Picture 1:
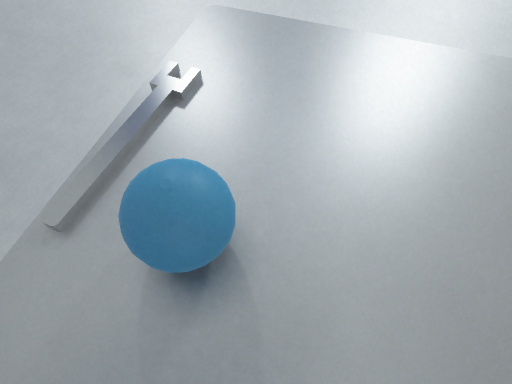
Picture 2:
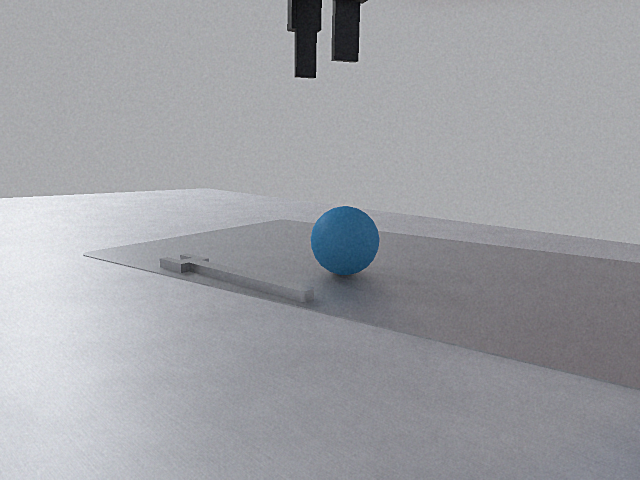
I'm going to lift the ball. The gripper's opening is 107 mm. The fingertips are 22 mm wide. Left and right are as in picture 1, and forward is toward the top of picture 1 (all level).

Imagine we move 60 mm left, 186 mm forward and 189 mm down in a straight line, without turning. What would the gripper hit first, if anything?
Nothing
